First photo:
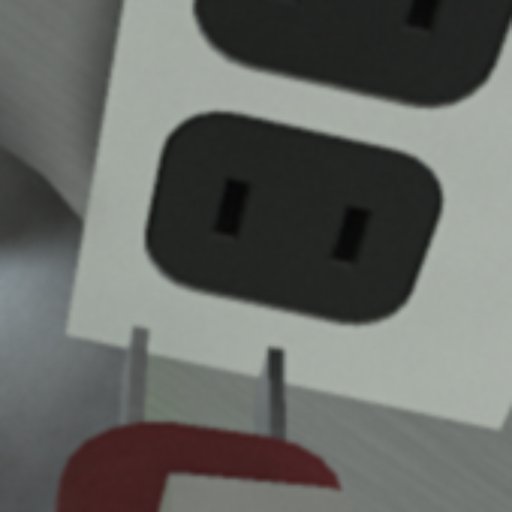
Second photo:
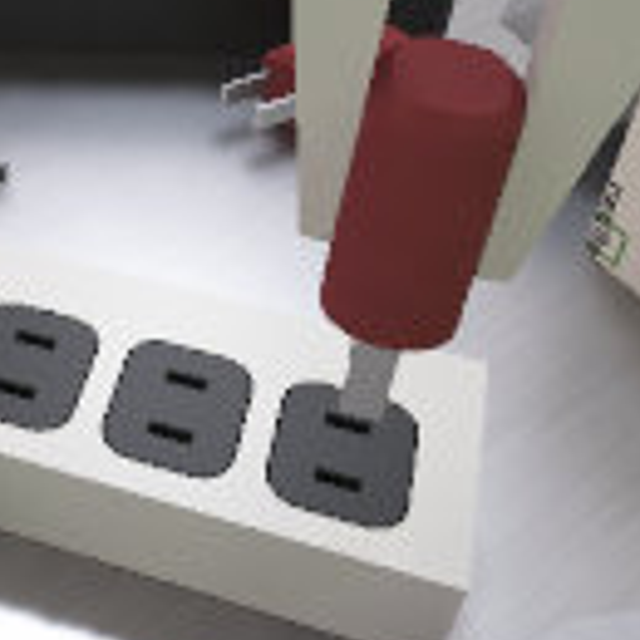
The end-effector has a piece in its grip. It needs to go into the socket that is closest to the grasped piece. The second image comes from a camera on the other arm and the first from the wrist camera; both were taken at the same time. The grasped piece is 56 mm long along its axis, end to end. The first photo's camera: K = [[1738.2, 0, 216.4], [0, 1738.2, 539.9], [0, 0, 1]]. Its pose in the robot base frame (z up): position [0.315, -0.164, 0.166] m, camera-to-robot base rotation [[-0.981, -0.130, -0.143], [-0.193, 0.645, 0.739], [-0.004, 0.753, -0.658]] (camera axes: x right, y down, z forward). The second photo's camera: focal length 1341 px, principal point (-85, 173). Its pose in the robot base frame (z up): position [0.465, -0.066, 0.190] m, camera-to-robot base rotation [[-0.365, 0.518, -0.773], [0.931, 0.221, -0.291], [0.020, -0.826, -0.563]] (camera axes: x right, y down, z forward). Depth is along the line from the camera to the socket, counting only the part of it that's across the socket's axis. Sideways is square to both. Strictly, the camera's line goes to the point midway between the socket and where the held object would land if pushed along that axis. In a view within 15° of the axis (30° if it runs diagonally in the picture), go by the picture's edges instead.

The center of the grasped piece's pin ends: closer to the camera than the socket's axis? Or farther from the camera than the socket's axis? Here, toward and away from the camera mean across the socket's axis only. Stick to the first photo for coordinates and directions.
closer
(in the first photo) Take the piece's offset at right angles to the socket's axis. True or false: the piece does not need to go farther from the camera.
False
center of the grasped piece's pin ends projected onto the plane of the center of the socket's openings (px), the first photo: (227, 207)
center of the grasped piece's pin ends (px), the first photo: (202, 359)
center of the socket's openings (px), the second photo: (343, 451)
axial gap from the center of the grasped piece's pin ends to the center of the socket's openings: 23 mm
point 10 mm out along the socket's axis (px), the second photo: (354, 412)
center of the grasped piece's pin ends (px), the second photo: (363, 387)
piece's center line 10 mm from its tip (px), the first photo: (200, 435)
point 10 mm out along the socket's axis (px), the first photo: (282, 285)
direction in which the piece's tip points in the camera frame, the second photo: [-0.02, 0.82, 0.57]
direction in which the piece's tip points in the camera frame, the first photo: [0.01, -0.75, 0.66]
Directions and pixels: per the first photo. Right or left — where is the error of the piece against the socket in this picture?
Left
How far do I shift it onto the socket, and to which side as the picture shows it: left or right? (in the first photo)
7 mm to the right
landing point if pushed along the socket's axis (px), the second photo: (336, 480)
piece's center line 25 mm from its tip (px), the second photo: (399, 260)
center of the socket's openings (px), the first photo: (290, 223)
